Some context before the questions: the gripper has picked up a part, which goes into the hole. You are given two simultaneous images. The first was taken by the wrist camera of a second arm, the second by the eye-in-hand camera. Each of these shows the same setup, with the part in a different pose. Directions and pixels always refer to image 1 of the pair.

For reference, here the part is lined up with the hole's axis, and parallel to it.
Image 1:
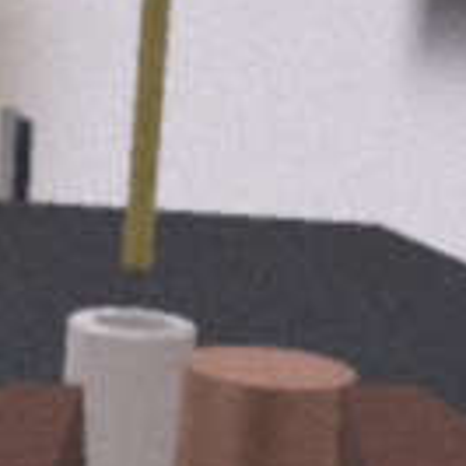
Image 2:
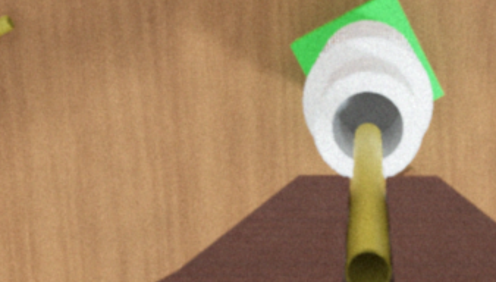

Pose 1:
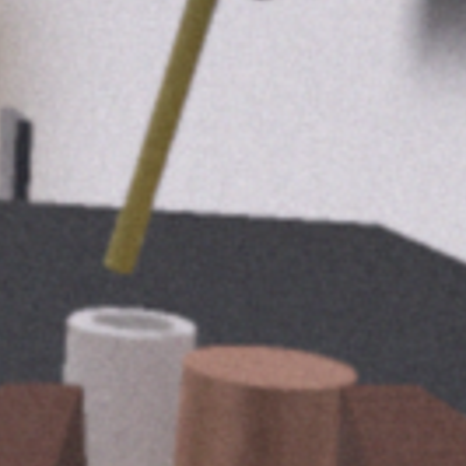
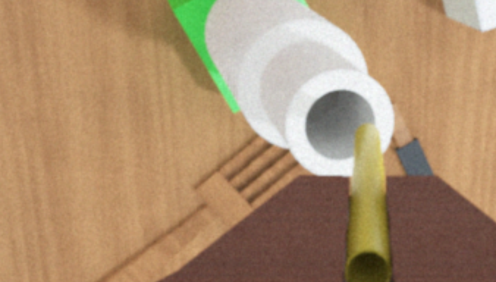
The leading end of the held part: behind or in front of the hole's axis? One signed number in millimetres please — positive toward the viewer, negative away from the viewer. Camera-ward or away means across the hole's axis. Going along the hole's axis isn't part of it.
-0.8

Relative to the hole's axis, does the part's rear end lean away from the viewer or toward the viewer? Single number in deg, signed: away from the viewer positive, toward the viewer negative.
-9.9

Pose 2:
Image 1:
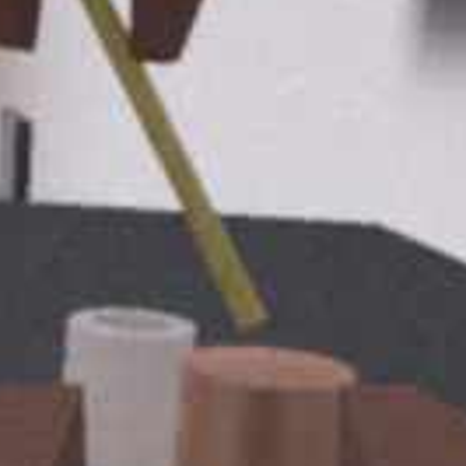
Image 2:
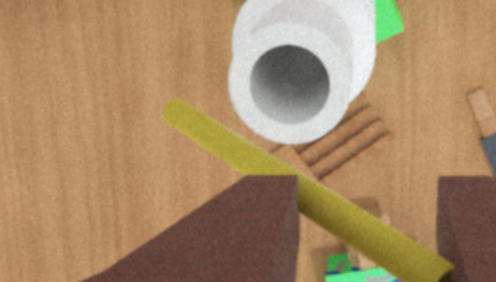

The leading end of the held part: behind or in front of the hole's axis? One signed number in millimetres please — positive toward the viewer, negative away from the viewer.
-0.4

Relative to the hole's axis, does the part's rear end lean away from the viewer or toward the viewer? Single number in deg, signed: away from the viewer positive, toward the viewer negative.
9.0
